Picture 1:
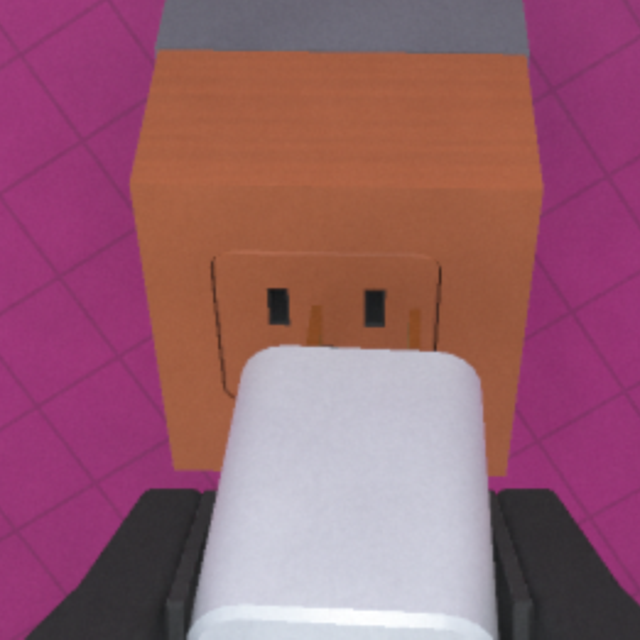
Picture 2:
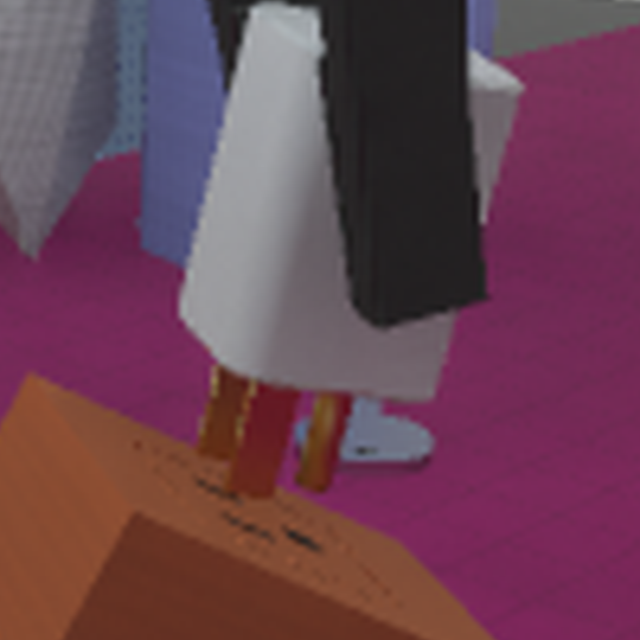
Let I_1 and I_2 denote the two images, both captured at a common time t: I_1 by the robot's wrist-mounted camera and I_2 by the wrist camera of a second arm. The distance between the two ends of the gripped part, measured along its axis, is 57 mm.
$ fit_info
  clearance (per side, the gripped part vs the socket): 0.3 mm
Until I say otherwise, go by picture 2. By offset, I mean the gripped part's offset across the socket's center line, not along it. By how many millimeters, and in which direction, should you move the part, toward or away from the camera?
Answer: 4.7 mm toward the camera
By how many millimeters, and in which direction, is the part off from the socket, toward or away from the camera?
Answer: 4.7 mm away from the camera
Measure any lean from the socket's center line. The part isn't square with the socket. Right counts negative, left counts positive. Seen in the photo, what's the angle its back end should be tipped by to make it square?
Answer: -14°
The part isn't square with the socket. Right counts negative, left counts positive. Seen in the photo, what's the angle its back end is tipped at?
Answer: 14°
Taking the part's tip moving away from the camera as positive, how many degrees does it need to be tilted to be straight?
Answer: -9°
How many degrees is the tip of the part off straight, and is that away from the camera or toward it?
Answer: 9°, away from the camera
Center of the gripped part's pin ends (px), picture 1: [365, 358]
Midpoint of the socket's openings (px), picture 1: [327, 332]
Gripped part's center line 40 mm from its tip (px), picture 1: [350, 589]
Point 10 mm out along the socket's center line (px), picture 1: [324, 394]
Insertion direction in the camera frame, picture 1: [0.02, -0.64, 0.77]
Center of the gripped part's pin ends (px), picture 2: [269, 481]
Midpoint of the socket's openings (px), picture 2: [265, 523]
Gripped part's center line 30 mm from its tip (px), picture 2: [328, 258]
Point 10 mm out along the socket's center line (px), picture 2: [304, 456]
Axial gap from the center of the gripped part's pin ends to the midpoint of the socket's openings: 0.0041 m
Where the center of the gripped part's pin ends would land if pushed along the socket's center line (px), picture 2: [253, 509]
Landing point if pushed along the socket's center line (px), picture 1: [365, 333]
